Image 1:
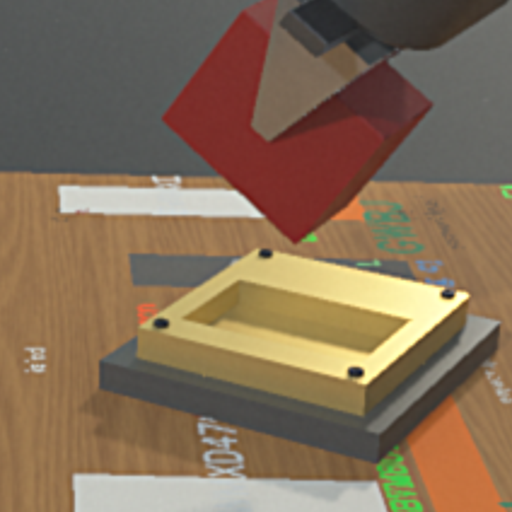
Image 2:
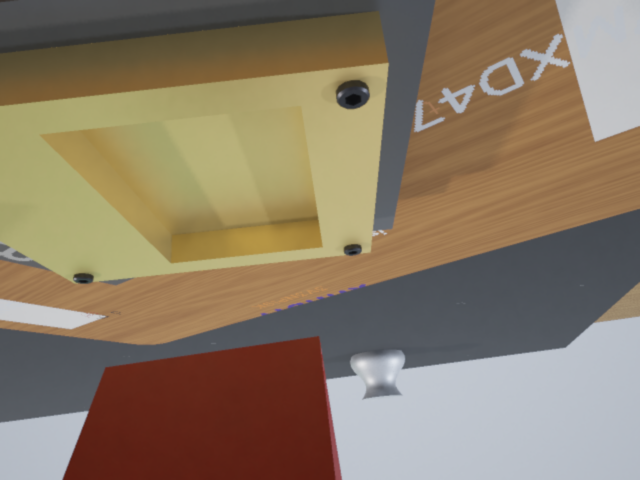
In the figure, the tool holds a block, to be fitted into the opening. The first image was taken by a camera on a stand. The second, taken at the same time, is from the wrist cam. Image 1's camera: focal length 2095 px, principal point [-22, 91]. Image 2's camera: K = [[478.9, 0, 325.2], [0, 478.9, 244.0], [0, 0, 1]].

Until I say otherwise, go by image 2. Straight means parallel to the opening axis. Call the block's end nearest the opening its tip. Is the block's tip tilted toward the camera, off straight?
No.
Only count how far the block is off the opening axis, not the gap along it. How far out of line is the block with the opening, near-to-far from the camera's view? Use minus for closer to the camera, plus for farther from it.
+17.3 mm
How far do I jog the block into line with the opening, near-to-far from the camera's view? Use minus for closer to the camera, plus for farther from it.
-17.3 mm
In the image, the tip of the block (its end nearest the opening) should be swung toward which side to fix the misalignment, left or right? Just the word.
left
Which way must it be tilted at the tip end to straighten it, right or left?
left
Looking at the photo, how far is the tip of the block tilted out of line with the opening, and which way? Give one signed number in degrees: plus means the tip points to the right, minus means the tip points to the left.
5°
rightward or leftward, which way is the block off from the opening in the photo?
rightward
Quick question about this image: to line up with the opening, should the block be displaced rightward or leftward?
It should be displaced leftward.
